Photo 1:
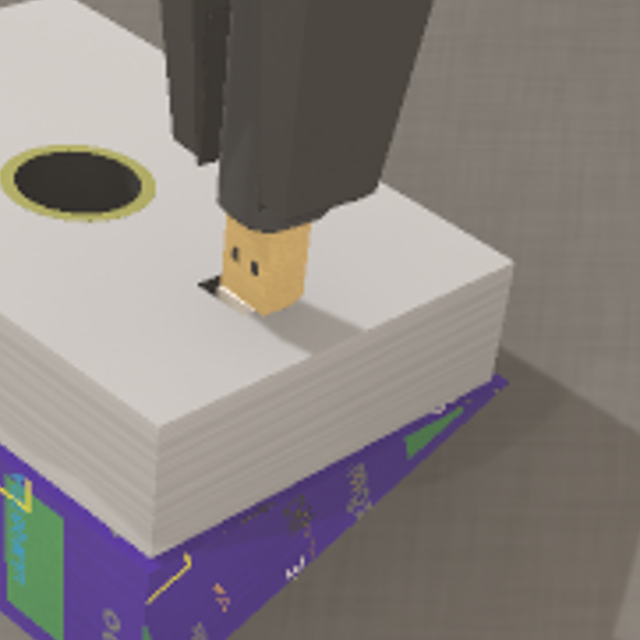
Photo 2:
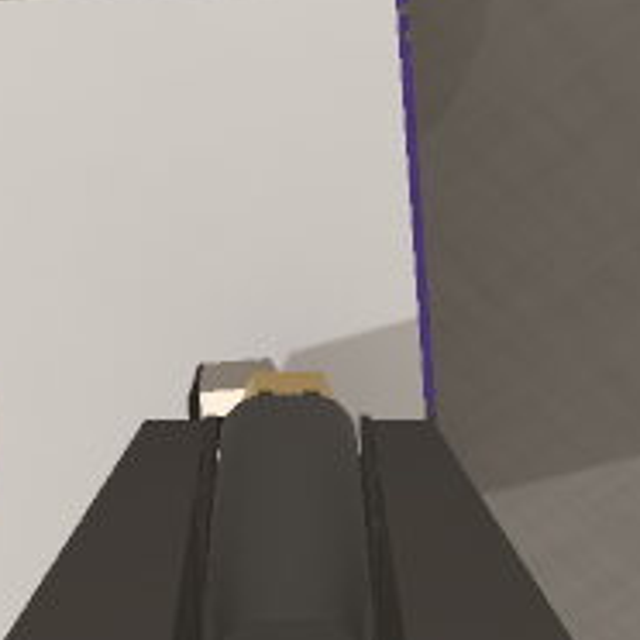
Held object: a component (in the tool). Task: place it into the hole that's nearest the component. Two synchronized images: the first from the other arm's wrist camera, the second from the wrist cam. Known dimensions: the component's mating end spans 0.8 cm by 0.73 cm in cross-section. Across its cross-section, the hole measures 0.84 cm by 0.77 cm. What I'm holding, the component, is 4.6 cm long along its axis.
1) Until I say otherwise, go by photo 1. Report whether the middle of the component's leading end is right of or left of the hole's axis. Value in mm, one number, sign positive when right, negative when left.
2.7

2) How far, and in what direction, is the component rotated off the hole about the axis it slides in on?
5 degrees clockwise

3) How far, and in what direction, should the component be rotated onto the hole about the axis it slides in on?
5 degrees counterclockwise

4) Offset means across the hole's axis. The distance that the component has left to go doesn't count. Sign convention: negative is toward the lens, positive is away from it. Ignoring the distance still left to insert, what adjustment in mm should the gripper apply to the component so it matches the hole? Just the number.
3.0
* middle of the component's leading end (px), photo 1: (265, 293)
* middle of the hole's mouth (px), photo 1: (242, 290)
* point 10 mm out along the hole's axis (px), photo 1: (249, 219)
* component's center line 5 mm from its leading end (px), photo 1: (268, 258)
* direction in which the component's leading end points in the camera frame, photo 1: [-0.18, 0.76, 0.63]
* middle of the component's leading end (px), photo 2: (288, 412)
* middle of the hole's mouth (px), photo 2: (238, 405)
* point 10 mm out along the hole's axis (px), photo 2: (235, 451)
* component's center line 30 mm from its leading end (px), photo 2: (288, 575)
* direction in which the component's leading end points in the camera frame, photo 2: [0.00, -0.28, 0.96]
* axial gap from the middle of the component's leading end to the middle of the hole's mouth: 1.8 mm
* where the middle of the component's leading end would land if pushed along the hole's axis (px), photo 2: (288, 404)
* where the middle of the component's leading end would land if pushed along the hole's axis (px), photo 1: (263, 306)

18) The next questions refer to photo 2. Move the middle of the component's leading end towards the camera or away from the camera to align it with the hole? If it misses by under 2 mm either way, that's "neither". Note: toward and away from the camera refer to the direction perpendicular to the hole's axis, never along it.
neither
